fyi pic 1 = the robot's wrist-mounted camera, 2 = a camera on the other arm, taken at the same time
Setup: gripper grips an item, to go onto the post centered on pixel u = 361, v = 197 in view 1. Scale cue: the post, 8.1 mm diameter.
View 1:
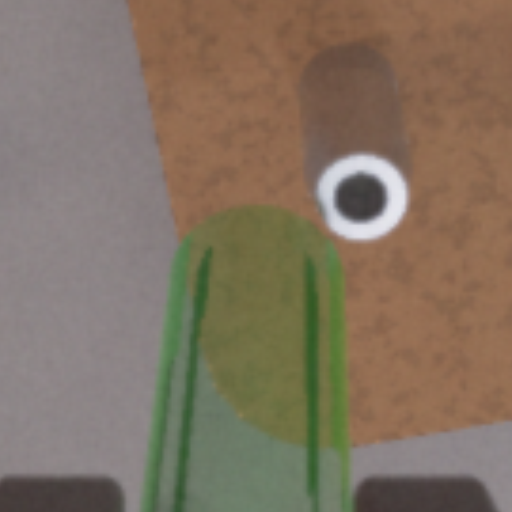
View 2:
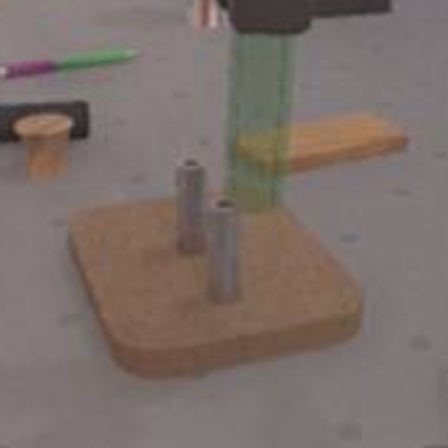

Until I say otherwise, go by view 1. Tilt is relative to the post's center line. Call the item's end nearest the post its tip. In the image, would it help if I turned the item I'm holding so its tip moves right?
No
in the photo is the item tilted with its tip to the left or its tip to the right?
right
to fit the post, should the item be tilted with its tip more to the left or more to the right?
left
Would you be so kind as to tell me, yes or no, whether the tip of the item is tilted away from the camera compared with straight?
No
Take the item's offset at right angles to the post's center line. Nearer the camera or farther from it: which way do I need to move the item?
Nearer the camera.
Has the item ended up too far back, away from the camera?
Yes
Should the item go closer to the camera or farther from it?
Closer
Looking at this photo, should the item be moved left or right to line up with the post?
It should be moved right.
